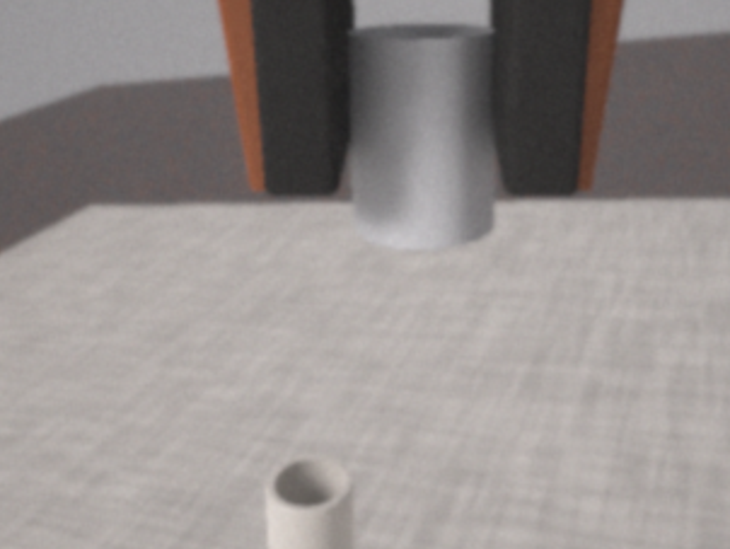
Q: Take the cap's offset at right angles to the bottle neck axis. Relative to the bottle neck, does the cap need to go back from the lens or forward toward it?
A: Forward toward the lens, 3.0 mm.
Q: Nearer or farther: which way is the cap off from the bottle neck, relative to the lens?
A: Farther
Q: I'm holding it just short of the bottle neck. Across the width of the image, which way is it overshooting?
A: To the right.
